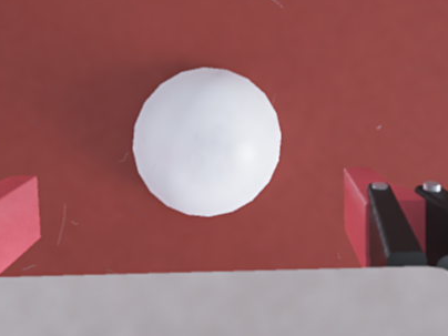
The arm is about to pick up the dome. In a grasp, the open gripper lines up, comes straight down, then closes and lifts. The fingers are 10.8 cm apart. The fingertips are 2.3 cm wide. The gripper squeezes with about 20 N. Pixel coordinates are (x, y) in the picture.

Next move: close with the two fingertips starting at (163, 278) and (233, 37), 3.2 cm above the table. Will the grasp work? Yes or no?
No
